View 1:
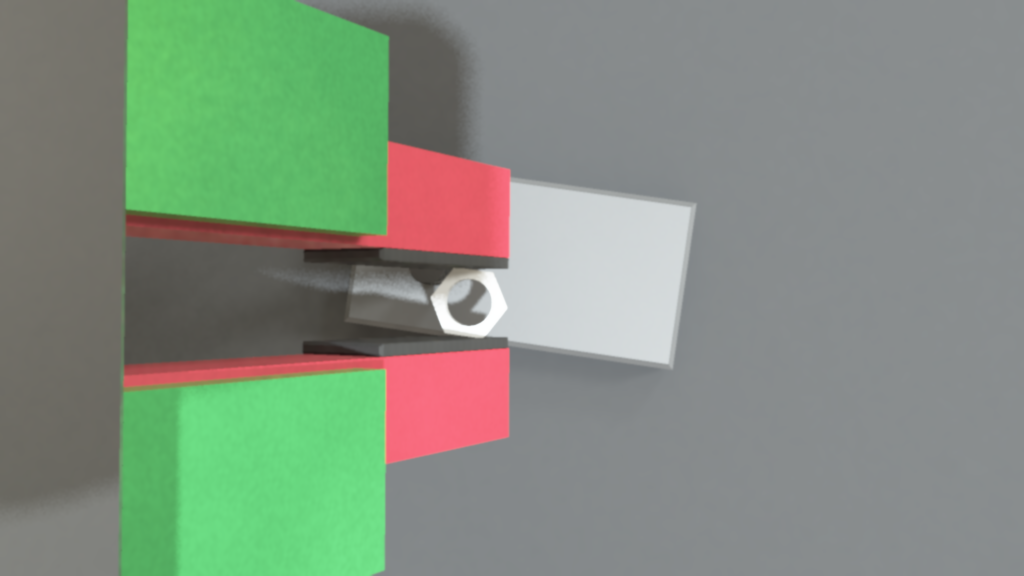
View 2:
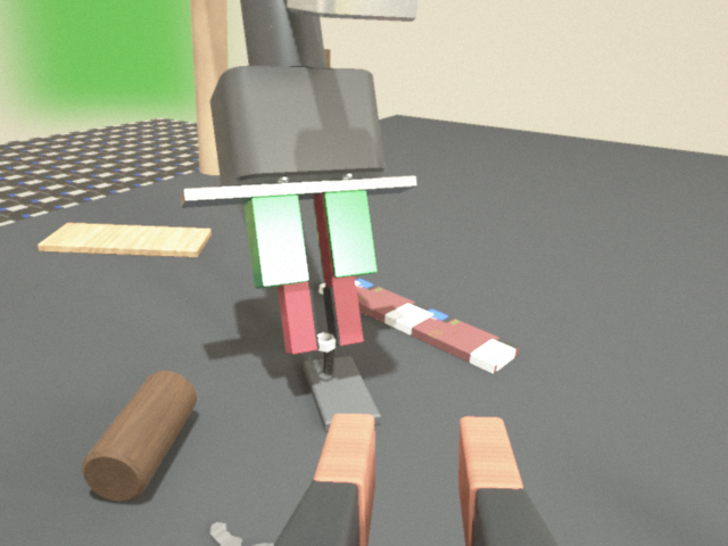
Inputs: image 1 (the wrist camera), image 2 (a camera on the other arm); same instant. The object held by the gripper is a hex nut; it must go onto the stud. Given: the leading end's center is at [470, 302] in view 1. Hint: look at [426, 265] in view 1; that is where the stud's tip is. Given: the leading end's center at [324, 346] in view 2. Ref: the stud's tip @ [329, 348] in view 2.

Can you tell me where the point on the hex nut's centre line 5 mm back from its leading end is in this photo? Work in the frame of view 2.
[325, 338]
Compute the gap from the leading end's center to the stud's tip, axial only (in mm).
7 mm
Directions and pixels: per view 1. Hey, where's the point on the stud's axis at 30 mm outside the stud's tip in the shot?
[396, 257]
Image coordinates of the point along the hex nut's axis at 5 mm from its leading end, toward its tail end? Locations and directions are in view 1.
[468, 302]
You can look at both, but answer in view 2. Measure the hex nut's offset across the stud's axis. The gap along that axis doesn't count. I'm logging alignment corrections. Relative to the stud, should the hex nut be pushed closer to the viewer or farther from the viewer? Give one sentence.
It should be pushed farther from the viewer.
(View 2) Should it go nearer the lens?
No
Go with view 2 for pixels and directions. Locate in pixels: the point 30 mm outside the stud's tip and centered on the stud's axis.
[331, 299]
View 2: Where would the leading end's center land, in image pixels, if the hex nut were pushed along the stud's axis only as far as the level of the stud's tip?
[324, 357]
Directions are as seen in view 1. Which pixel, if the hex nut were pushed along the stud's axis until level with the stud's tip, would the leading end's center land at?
[474, 302]
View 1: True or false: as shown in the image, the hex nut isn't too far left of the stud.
True
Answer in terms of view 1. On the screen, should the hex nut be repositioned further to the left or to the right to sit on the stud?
It should be repositioned further to the left.
